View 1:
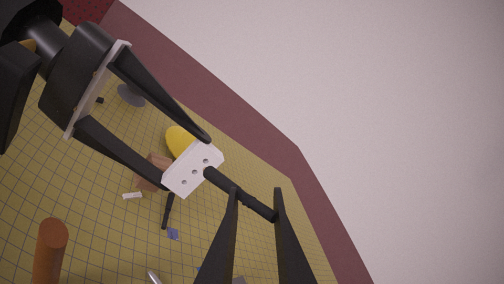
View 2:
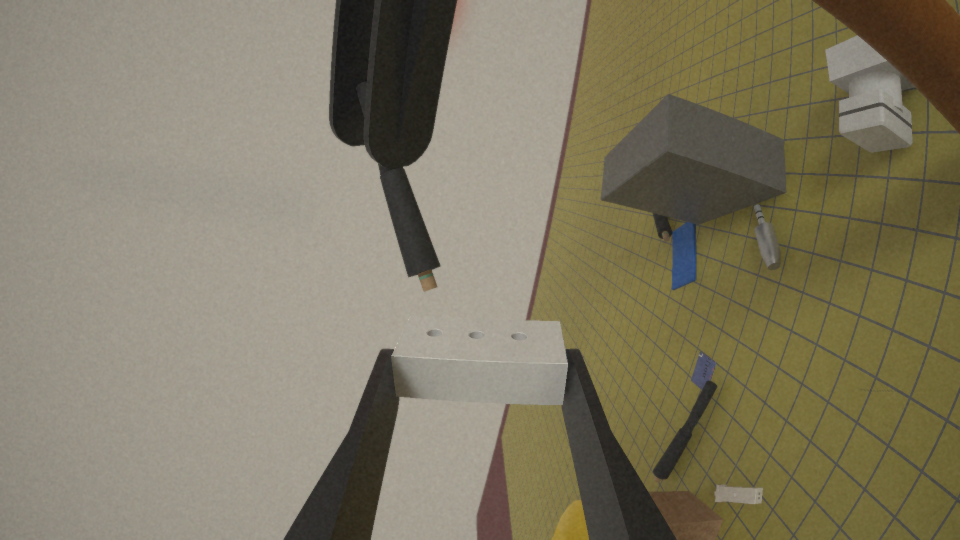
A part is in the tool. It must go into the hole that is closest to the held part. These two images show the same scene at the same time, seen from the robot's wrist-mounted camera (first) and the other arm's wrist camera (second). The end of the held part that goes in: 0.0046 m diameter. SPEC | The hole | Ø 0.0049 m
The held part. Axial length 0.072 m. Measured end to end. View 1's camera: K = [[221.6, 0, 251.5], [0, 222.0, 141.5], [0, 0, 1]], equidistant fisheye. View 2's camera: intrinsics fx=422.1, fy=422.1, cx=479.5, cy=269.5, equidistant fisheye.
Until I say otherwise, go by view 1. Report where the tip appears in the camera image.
[205, 169]

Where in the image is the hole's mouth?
[205, 161]

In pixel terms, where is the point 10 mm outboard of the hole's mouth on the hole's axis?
[206, 167]

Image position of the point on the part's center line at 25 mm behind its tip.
[223, 183]

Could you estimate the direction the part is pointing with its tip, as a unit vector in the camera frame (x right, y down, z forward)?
[-0.67, -0.29, 0.69]

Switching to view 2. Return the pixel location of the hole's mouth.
[434, 332]

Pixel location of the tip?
[430, 289]

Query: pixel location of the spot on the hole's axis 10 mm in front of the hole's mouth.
[433, 305]

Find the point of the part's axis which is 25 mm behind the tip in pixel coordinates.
[405, 213]

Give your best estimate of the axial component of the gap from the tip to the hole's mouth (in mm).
16

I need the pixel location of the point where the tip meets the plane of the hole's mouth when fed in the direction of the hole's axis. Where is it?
[433, 335]

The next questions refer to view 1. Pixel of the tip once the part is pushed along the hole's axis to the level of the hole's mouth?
[204, 159]

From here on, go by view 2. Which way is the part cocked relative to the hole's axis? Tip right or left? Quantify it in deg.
16 degrees right

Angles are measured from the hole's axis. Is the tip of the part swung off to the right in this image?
Yes.

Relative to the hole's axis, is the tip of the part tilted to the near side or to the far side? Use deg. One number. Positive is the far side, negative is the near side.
-24

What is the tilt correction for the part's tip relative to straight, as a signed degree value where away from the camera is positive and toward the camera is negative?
+24°

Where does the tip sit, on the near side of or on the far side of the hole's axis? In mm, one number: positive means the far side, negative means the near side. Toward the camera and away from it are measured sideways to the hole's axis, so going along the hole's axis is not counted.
-2

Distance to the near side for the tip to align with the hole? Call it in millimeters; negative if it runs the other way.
-2
